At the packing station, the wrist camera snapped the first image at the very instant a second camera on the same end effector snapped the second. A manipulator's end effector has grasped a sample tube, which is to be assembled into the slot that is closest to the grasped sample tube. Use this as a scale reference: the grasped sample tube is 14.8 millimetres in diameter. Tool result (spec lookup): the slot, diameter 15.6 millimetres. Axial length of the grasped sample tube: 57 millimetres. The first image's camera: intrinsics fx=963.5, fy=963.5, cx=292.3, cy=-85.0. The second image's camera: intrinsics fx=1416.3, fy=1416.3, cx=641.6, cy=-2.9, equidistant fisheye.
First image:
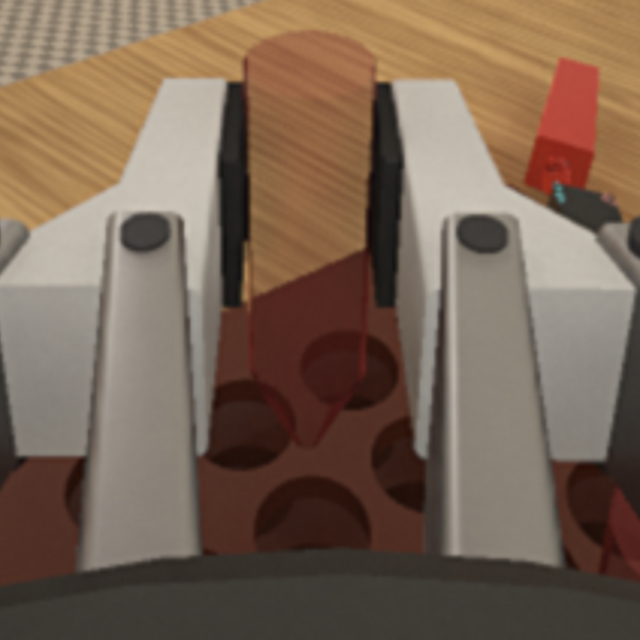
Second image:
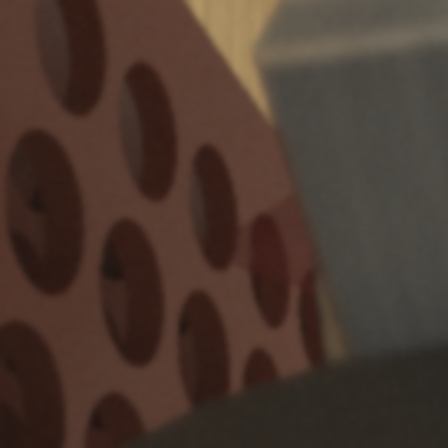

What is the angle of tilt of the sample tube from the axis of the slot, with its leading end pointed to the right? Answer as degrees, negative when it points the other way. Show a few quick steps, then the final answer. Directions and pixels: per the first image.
Leading end at [306, 436]
50 mm back along its center line: [309, 117]
If it were straight, that would be at [310, 119]
The difference has a component of 1.7 px to the left
At about 8.78 px/mm, that's 1.7 / 8.78 = 0.2 mm
Its back end leans asin(0.2 / 50) = 0° that way
Final answer: 0
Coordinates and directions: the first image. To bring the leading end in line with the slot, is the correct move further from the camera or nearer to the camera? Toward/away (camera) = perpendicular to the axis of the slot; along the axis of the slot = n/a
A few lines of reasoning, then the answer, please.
The first image: leading end at [306, 436], slot at [312, 529]
The second image: leading end at [235, 248], slot at [133, 292]
Let g be the gap along the axis, d the offset away from the first image's camera, and s the offset to the right in the first image
s ≈ -0.9 mm
In the first image it looks 10.4 mm out along the axis: 0.58 g + 0.82 d = 10.4
In the second image it looks 11.2 mm out along the axis: 0.9 g + 0.36 d + 0.23 s = 11.2
Solving: g = 10.6 mm, d = 5.2 mm
Final answer: nearer
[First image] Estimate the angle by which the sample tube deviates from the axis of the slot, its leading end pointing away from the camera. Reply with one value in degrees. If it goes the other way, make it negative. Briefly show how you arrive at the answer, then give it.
If it were straight, the sample tube would be seen about 39° from end-on
It's seen about 40° from end-on
Its back end leans 40 - 39 = 1° further from the camera, so its leading end points nearer to the camera
Final answer: -1
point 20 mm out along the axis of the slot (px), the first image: [314, 419]
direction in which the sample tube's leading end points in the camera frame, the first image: [0.00, 0.93, 0.37]
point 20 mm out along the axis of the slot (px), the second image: [313, 276]
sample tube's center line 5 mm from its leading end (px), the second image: [280, 243]
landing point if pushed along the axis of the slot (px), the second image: [145, 257]
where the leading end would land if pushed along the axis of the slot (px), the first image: [306, 491]
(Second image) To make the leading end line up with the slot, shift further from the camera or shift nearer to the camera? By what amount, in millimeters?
nearer, 4.1 mm
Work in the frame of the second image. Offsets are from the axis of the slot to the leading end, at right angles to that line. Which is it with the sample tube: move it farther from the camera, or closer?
Move it closer to the camera, 4.1 mm.
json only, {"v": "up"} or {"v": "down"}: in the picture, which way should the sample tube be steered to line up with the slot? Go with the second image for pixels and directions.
{"v": "down"}
